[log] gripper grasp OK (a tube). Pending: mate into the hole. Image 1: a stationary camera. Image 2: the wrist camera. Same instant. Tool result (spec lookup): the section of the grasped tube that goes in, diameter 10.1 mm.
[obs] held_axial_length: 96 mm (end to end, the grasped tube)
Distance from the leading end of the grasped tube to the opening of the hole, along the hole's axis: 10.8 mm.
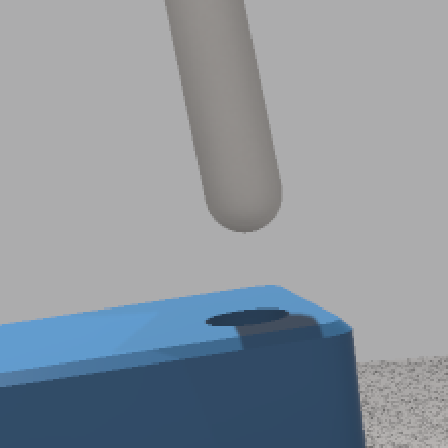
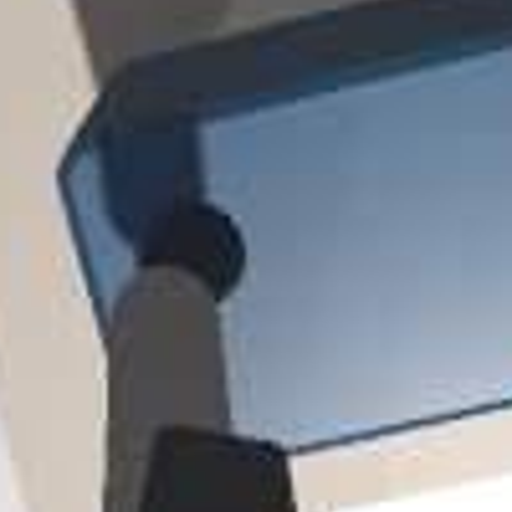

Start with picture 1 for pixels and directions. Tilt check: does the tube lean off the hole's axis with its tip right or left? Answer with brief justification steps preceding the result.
Tip at (251, 230)
20 mm back along its center line: (220, 79)
If it were straight, that would be at (234, 78)
The difference has a component of 13.8 px left
At about 7.75 px/mm, that's 13.8 / 7.75 = 1.8 mm
Its back end leans asin(1.8 / 20) = 5° that way, so its tip points right
=> right
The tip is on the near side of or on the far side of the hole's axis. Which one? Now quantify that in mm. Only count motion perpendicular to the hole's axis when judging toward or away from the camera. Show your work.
Picture 1: tip at (251, 230), hole at (247, 317)
Picture 2: tip at (164, 305), hole at (190, 255)
Let g be the gap along the axis, d the offset away from picture 1's camera, and s the offset to the right in picture 1
s ≈ 1.8 mm
In picture 1 it looks 11.0 mm out along the axis: 0.98 g + 0.18 d = 11.0
In picture 2 it looks 5.2 mm out along the axis: 0.25 g + 0.93 d + 0.27 s = 5.2
Solving: g = 10.8 mm, d = 2.2 mm
=> far side, 2.2 mm
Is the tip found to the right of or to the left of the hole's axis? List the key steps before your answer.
Tip at (251, 230), hole at (247, 317)
Gap along the axis ≈ 10.8 mm
Pushed straight in, it lands at (260, 312)
Its miss has a component of 13.6 px right
Scale that way ≈ 7.74 px/mm
Offset = 13.6 / 7.74 = 1.8 mm
=> right
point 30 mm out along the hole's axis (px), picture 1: (221, 87)
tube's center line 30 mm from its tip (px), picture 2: (168, 413)
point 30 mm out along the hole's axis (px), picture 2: (166, 340)
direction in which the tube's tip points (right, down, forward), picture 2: [-0.05, -0.38, 0.92]
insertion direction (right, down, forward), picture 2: [0.04, -0.35, 0.94]
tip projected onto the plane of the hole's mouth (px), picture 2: (173, 276)
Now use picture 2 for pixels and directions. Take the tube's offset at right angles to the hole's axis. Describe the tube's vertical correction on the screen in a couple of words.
Move it up
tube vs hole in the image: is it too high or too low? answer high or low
low
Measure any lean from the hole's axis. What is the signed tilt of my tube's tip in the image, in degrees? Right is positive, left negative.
-5°
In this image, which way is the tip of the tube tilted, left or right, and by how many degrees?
Left, 5 degrees
